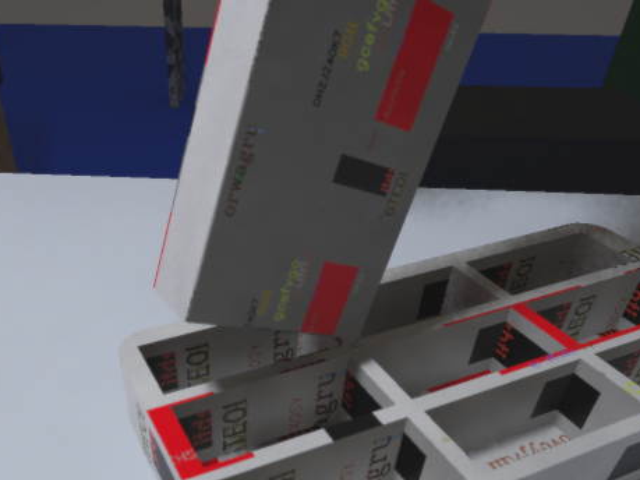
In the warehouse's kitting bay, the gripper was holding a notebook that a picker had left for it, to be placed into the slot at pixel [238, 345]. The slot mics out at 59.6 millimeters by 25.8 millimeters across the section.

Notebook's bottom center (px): (258, 316)
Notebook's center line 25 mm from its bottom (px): (286, 229)
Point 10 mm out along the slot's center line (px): (238, 319)
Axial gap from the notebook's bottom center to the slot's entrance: 19.4 mm
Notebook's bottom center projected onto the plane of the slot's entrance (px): (257, 369)
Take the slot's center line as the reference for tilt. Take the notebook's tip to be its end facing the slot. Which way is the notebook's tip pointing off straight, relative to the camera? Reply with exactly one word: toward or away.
toward
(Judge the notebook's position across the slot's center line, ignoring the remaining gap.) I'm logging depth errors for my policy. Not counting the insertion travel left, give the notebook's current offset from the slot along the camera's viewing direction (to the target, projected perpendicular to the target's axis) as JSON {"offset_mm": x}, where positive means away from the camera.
{"offset_mm": -11.9}
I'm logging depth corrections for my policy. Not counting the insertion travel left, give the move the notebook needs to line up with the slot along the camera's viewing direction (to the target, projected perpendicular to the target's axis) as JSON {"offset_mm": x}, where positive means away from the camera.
{"offset_mm": 11.9}
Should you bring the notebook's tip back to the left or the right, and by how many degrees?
The right, 16°
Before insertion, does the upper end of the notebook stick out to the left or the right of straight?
right
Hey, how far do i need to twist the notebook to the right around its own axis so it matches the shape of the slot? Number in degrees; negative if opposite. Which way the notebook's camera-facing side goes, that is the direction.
-2
